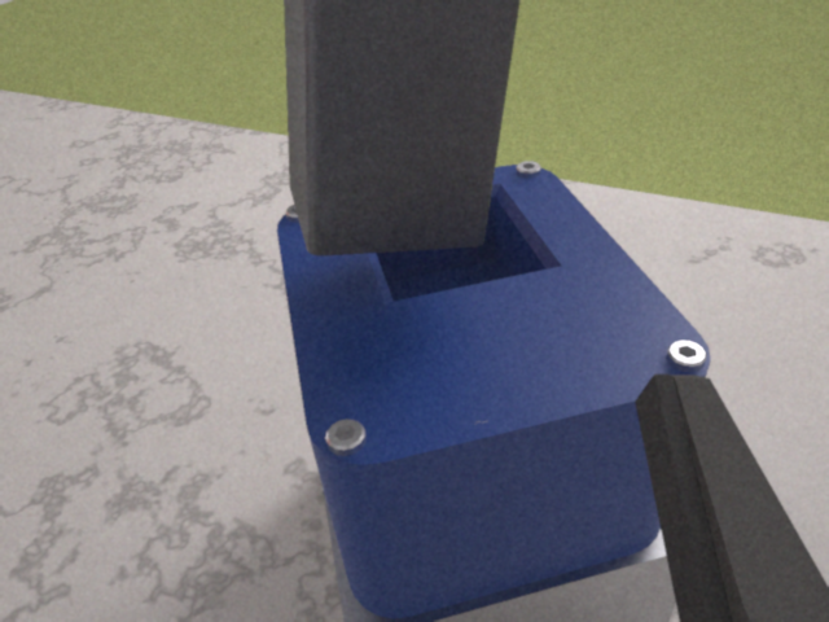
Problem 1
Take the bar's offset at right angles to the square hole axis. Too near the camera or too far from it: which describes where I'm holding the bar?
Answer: Too near the camera.
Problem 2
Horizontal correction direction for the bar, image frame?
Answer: right
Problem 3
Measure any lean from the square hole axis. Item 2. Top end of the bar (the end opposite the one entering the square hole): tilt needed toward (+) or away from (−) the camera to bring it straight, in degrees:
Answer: 5.9°
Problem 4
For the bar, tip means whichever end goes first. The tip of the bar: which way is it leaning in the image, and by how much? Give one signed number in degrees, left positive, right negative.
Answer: 8.8°
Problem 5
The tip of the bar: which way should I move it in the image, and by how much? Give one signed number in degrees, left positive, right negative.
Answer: -8.8°
